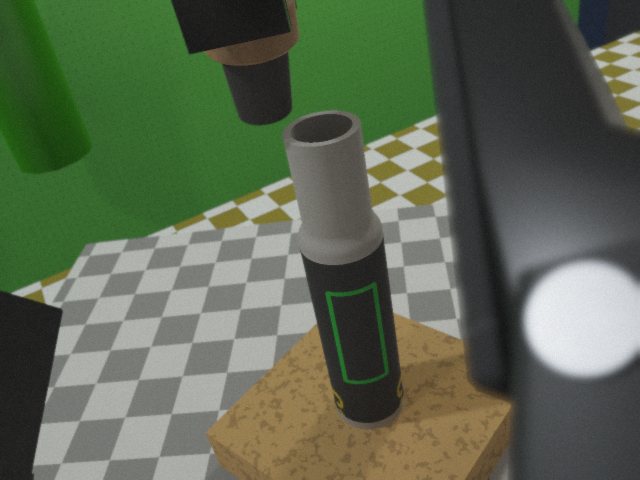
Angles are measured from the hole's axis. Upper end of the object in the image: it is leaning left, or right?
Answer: right
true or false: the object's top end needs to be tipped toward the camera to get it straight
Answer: false
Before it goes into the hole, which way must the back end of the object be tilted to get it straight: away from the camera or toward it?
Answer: The back end must be tilted 8° away from the camera.
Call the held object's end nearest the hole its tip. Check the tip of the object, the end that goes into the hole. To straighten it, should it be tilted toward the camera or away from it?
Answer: Toward the camera
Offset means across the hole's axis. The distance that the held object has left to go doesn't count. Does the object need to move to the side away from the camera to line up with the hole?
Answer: No
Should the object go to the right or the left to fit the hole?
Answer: It should go to the right.
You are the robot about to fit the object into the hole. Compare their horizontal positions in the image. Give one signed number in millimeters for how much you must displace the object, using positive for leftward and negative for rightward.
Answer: -14 mm
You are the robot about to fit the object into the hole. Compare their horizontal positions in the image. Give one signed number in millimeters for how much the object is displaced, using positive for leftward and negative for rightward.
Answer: +14 mm
